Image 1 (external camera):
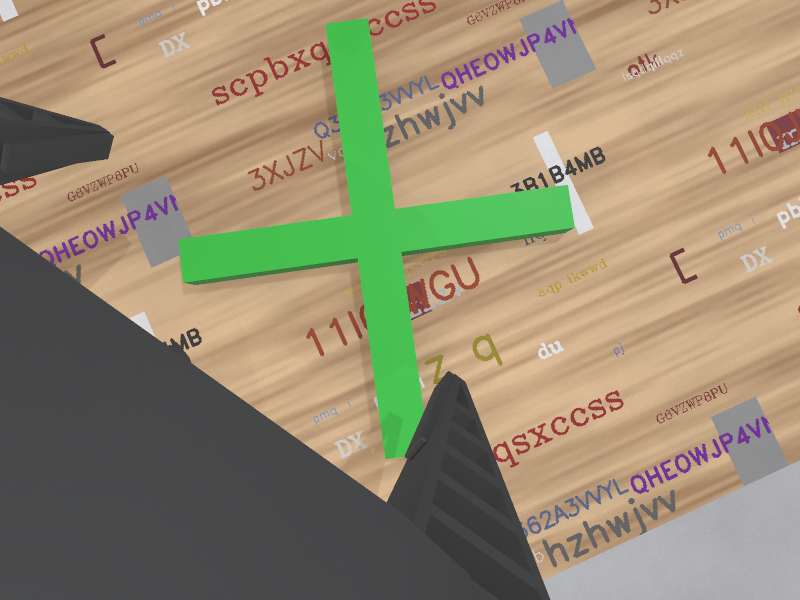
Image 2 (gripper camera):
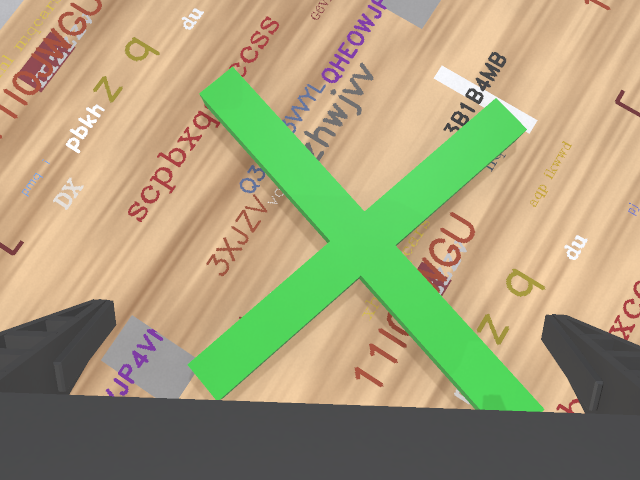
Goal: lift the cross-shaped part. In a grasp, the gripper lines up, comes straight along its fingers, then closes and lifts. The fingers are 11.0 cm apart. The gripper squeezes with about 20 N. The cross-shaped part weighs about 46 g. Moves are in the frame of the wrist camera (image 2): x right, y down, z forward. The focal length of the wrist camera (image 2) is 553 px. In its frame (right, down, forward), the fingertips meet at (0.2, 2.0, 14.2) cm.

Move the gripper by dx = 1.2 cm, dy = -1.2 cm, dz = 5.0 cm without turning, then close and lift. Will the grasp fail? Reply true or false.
true
